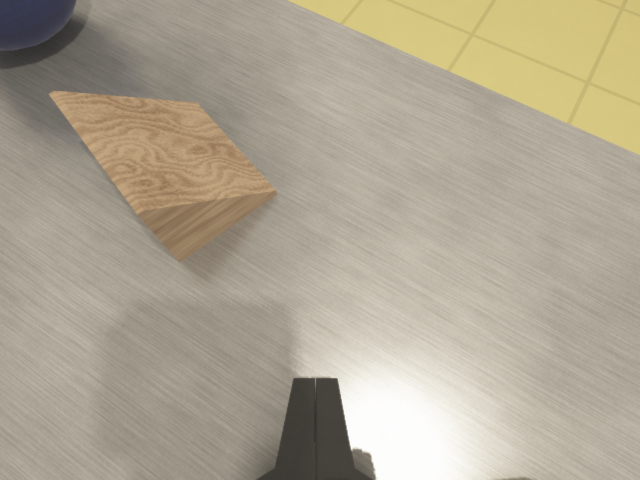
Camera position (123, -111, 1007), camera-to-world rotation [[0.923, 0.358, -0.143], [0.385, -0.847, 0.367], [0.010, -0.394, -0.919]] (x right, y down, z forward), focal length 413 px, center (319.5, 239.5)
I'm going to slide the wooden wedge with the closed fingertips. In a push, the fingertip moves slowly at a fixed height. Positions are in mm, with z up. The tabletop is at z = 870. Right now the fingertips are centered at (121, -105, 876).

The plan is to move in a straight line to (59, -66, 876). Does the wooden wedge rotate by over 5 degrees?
No

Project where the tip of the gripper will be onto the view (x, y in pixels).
(195, 213)

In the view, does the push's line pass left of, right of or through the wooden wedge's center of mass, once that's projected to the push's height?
Through it

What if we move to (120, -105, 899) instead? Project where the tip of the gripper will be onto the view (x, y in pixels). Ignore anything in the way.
(311, 388)

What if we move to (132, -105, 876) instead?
(349, 409)
